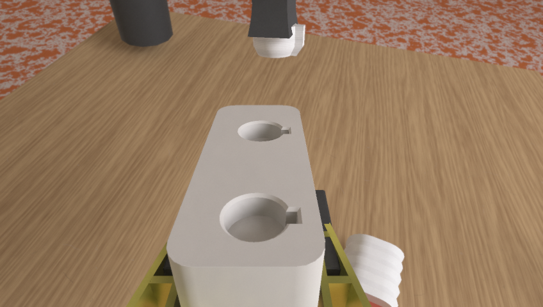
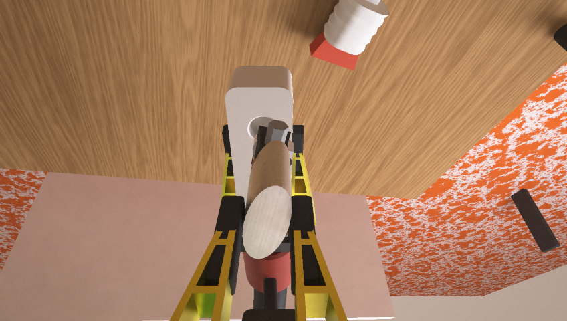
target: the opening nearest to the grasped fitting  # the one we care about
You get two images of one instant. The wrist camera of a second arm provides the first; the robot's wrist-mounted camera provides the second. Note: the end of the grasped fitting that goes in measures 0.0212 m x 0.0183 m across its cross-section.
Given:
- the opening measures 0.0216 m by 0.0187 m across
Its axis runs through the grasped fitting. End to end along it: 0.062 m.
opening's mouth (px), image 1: [261, 130]
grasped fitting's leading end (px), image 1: [274, 53]
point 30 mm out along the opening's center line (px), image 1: [259, 61]
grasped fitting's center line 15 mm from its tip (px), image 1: [274, 15]
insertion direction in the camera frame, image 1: [0.00, 0.86, 0.51]
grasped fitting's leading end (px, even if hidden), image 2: [271, 138]
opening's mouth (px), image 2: [263, 130]
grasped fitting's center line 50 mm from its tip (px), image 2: [267, 204]
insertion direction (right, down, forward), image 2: [0.00, -0.60, 0.80]
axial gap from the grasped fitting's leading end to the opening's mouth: 30 mm
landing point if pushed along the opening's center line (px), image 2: [272, 112]
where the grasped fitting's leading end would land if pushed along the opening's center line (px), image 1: [274, 118]
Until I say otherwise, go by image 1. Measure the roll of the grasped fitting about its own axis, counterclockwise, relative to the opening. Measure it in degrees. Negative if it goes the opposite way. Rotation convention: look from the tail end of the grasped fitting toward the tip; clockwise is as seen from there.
-13
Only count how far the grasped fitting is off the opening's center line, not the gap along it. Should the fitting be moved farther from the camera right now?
No
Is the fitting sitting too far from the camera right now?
Yes
